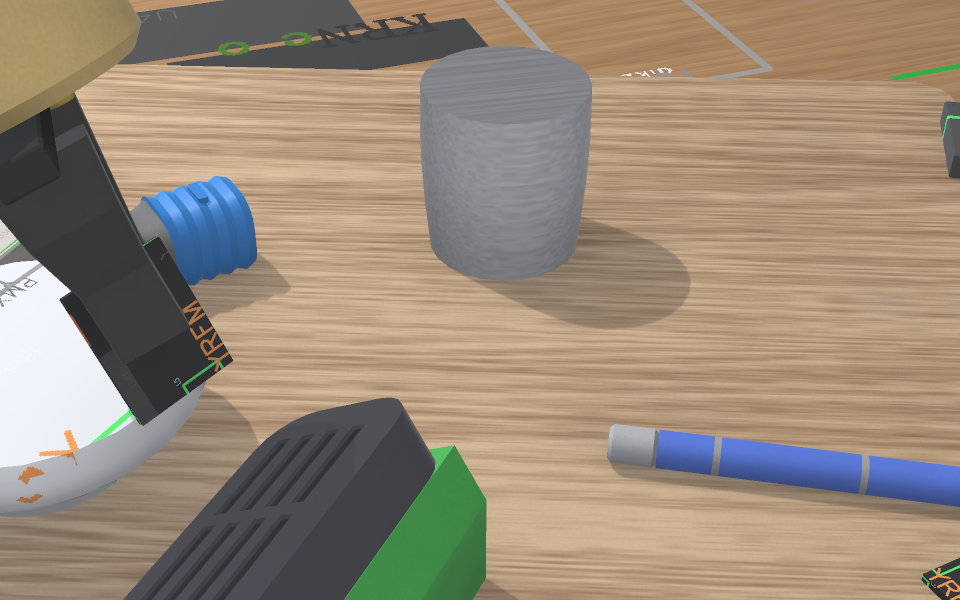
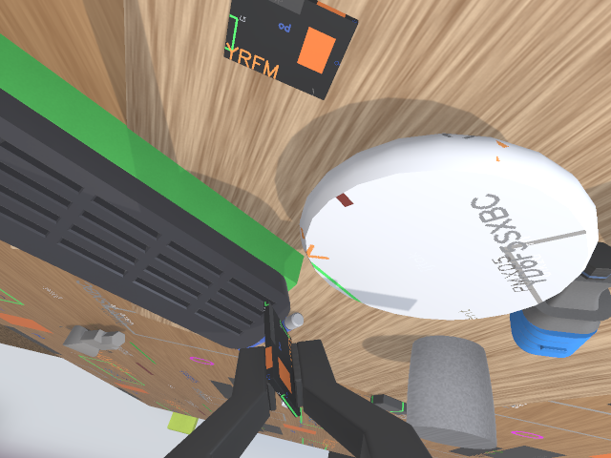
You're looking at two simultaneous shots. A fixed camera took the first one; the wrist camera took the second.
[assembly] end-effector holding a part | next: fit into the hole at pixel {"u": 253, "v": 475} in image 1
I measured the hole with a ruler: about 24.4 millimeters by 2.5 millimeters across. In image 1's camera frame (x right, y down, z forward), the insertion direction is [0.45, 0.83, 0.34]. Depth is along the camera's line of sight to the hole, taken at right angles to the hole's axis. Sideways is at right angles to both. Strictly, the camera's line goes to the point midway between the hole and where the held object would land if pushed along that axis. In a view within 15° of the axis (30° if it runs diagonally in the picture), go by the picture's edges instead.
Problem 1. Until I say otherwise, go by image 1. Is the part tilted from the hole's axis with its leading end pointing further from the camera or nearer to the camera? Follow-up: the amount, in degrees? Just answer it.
2° further
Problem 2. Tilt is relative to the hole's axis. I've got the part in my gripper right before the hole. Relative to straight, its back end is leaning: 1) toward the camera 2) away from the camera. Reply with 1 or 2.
1
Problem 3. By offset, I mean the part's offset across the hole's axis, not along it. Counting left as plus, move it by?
-2 mm
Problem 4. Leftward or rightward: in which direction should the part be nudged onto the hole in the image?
Rightward
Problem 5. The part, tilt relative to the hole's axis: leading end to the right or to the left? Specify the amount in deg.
1° left
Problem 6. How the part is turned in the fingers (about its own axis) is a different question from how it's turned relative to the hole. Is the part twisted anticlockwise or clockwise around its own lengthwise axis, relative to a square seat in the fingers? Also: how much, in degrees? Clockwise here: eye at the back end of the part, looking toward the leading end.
18° anticlockwise
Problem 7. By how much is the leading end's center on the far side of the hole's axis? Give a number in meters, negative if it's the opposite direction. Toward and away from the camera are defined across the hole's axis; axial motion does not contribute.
0.009
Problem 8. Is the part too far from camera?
Yes
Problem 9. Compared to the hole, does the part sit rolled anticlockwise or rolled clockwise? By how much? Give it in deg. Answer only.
25° clockwise
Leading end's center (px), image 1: (187, 392)
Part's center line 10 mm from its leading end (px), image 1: (163, 354)
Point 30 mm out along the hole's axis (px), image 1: (179, 361)
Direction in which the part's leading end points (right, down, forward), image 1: [0.42, 0.83, 0.37]
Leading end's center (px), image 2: (278, 321)
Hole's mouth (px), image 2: (252, 293)
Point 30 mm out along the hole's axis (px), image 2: (256, 348)
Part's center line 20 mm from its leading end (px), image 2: (281, 365)
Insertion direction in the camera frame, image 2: [-0.17, -0.53, 0.83]
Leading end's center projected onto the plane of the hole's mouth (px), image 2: (273, 285)
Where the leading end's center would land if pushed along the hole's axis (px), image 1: (236, 468)
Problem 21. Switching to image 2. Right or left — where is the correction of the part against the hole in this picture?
Left
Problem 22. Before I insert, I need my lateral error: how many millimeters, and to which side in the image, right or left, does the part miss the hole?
9 mm, right
